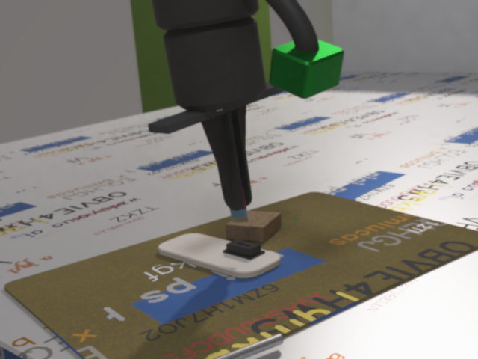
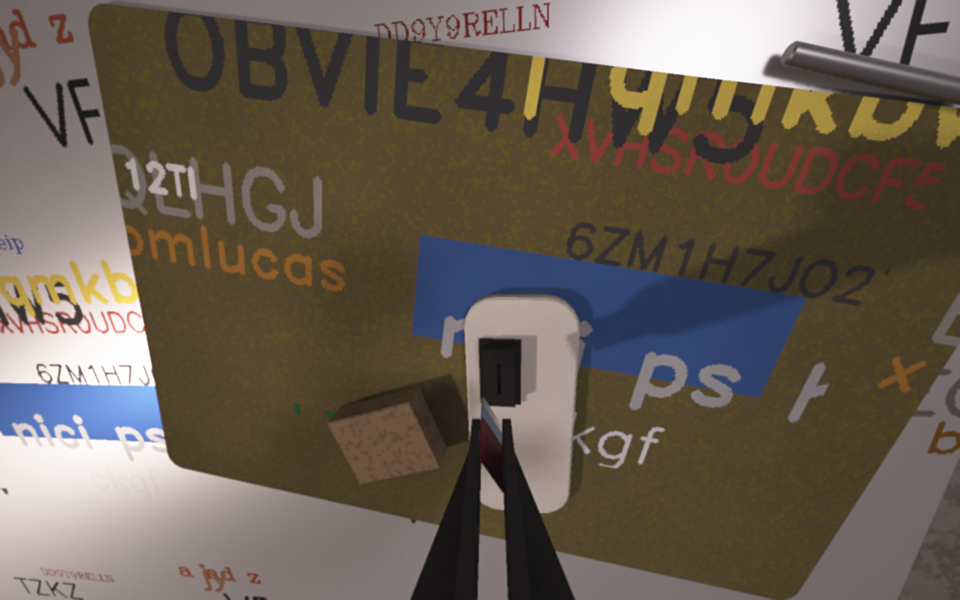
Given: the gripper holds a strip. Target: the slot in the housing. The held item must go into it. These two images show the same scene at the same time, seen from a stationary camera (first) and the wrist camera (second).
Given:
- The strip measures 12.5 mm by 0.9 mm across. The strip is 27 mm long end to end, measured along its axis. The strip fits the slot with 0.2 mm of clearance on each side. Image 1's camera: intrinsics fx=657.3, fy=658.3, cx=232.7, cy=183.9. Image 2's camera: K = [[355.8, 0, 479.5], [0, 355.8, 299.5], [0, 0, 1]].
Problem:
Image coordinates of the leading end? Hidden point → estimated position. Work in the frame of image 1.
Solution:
[240, 222]
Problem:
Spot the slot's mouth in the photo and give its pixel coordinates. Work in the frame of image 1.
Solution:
[243, 244]
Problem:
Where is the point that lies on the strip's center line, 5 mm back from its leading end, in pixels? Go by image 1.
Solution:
[239, 215]
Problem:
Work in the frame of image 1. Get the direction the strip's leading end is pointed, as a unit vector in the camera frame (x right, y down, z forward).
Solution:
[0.14, 0.94, 0.31]
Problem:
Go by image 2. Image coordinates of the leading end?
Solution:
[492, 412]
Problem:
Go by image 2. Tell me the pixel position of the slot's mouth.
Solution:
[499, 380]
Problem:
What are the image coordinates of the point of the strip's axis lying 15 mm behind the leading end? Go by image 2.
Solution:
[491, 443]
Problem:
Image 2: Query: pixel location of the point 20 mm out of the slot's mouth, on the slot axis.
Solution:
[494, 412]
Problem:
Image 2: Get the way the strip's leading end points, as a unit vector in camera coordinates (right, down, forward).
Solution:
[0.04, -0.32, 0.95]
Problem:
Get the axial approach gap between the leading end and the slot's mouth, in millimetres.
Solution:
16.3
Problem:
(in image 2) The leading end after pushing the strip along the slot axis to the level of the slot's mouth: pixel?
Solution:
[495, 385]
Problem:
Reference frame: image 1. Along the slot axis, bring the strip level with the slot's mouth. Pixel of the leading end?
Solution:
[241, 243]
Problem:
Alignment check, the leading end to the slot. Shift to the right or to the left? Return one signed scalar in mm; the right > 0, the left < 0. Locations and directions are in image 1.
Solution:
1.0
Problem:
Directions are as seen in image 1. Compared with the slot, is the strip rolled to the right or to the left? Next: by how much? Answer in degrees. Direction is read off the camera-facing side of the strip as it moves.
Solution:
28° right
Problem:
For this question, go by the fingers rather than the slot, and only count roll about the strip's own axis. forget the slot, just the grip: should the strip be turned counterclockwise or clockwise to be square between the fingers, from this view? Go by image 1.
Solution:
clockwise
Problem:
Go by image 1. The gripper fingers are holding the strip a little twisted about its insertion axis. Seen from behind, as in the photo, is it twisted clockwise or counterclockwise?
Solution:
Counterclockwise
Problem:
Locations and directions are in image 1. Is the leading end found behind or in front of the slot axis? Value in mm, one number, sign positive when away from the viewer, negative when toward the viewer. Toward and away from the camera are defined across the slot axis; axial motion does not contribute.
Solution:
2.7
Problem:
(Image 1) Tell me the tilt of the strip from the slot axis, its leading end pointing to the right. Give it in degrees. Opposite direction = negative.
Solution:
4
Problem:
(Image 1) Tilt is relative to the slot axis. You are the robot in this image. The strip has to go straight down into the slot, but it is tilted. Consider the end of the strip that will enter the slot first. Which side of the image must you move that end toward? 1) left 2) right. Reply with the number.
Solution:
1
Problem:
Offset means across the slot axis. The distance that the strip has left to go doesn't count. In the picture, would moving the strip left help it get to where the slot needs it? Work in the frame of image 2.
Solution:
No
